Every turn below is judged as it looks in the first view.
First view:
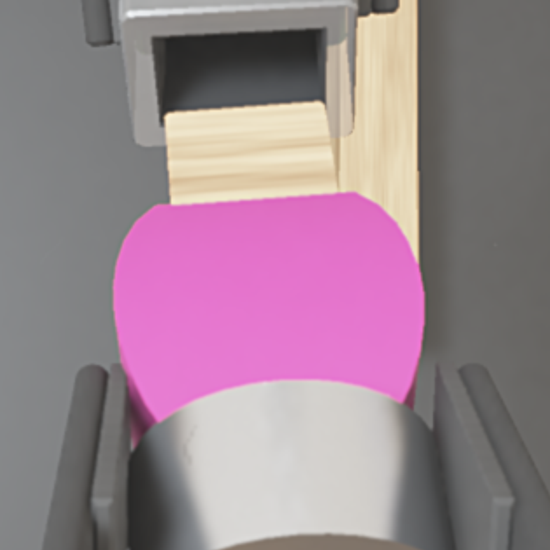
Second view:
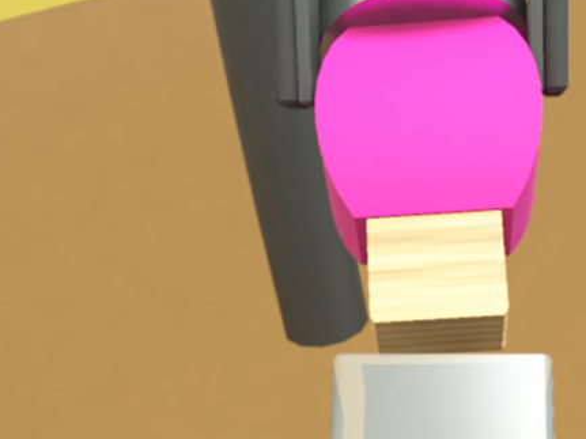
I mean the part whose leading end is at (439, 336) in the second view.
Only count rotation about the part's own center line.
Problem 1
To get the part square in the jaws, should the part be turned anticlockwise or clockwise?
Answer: clockwise

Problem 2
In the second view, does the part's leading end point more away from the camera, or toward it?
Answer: toward

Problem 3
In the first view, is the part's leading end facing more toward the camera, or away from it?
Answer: away

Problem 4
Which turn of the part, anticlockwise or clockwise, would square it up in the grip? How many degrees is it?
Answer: clockwise, 2.3°
